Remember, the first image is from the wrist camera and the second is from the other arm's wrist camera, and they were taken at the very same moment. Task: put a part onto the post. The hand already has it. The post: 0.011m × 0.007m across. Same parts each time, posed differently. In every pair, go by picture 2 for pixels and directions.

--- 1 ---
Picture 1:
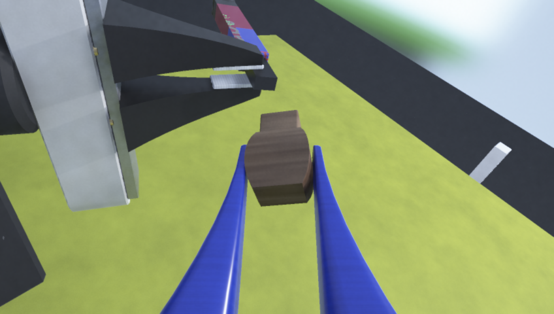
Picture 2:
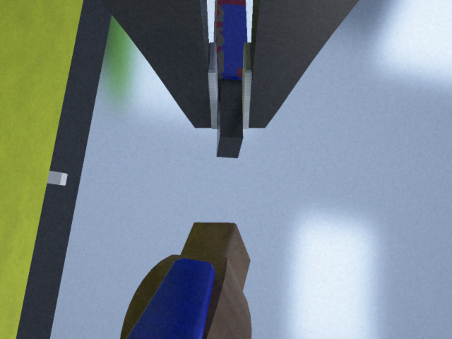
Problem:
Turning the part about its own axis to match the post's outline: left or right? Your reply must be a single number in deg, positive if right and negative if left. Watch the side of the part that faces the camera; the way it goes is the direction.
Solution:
25
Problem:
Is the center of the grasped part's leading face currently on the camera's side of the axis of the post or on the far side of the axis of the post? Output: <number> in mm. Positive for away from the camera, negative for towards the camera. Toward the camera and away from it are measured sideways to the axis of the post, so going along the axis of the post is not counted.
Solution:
-1.2
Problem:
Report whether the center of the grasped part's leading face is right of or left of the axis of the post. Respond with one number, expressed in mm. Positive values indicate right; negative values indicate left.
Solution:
-1.7
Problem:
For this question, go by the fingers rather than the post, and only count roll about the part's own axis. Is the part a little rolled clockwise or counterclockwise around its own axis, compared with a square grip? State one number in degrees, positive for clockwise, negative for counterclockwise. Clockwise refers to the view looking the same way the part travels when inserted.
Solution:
-10
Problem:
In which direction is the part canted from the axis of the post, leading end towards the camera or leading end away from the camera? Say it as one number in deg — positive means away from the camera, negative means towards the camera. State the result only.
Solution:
16
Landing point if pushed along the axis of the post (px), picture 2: [223, 145]
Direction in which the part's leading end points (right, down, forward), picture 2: [0.26, -0.65, 0.71]

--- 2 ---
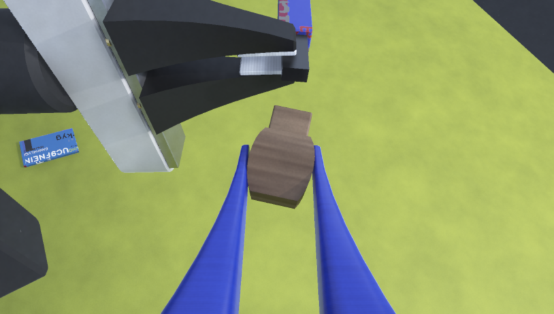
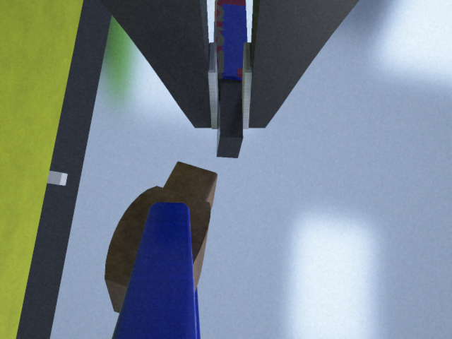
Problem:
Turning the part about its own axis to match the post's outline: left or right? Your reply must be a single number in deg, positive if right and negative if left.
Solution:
1
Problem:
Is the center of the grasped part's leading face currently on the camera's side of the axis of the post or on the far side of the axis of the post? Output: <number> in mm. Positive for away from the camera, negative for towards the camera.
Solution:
-0.8
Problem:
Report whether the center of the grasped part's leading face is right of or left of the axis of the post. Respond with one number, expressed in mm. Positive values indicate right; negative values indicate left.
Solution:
-9.6
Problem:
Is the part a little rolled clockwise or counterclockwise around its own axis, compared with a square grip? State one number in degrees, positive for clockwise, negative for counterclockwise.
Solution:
2
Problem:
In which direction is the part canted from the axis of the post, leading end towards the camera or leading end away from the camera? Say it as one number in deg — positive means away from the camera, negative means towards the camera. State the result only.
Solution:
12
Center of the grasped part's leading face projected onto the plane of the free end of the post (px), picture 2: [198, 145]
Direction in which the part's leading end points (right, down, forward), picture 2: [0.28, -0.69, 0.67]

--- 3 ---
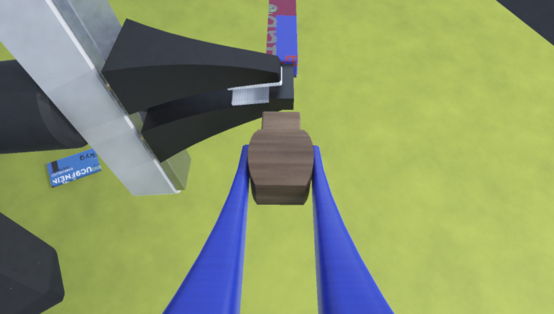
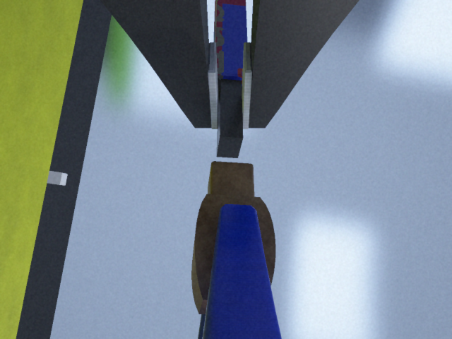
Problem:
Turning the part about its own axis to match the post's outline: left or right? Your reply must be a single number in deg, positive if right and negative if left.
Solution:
0
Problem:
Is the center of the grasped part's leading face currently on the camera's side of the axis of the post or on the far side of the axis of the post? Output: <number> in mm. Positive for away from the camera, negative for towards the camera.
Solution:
0.0
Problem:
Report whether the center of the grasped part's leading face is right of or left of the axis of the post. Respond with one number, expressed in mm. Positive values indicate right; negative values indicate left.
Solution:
0.0
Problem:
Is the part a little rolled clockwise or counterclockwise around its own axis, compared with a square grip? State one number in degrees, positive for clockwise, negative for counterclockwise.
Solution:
0
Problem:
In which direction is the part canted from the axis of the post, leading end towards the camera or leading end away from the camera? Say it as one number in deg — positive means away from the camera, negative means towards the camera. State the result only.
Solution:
0
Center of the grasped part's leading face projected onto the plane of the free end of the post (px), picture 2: [229, 147]
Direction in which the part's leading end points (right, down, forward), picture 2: [0.00, -0.85, 0.52]
